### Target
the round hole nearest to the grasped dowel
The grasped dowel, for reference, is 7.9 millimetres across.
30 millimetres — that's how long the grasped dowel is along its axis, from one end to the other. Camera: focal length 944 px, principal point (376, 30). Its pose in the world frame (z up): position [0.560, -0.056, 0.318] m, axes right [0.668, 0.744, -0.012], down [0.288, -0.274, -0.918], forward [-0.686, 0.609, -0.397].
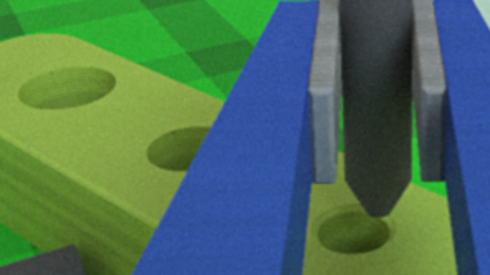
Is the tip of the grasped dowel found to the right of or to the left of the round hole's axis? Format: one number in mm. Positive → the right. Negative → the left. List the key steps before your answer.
Lower end at (378, 210), round hole at (353, 228)
Gap along the axis ≈ 2.0 mm
Pushed straight in, it lands at (378, 224)
Its miss has a component of 25.2 px to the right
Scale that way ≈ 8.49 px/mm
Offset = 25.2 / 8.49 = 3.0 mm
=> 3.0
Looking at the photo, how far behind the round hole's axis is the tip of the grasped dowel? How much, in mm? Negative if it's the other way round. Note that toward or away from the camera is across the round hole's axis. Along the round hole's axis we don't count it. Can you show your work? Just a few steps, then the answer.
Lower end at (378, 210), round hole at (353, 228)
Gap along the axis ≈ 2.0 mm
Pushed straight in, it lands at (378, 224)
Its miss has a component of 2.5 px away from the viewer
Scale that way ≈ 4.99 px/mm
Offset = 2.5 / 4.99 = 0.5 mm
=> 0.5
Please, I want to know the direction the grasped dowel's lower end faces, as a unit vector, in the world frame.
[0.00, 0.00, -1.00]
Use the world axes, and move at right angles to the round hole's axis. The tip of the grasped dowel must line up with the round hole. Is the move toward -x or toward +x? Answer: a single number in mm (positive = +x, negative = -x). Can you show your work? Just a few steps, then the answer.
Move to the right ≈ -3.0 mm, along [0.65, 0.76, 0.00]
Move away from the viewer ≈ -0.5 mm, along [-0.76, 0.65, 0.00]
x: -3.0 × 0.65 + -0.5 × -0.76 = -1.6 mm
=> -1.6
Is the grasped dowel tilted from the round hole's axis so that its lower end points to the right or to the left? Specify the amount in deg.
0°
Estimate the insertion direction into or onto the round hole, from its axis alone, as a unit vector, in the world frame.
[0.00, 0.00, -1.00]
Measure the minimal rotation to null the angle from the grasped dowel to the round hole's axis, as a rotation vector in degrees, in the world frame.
[0, 0, 0]
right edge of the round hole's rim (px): (390, 227)
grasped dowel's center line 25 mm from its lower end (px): (376, 13)
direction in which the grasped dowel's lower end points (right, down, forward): [0.01, 0.92, 0.40]
